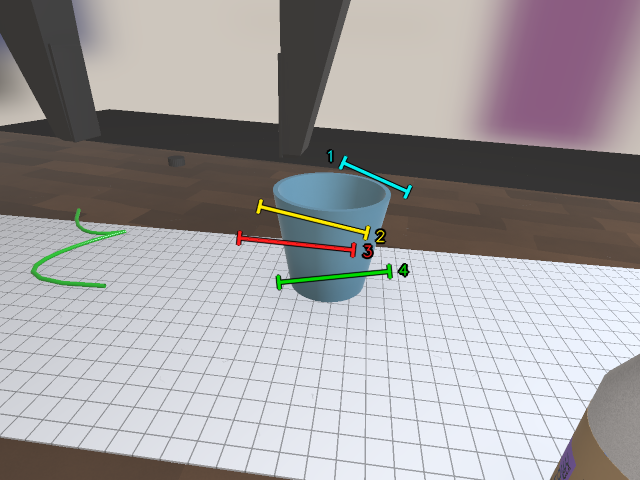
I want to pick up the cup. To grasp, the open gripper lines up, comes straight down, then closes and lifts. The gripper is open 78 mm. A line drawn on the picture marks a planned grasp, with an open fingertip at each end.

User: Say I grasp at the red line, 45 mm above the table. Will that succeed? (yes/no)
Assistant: no
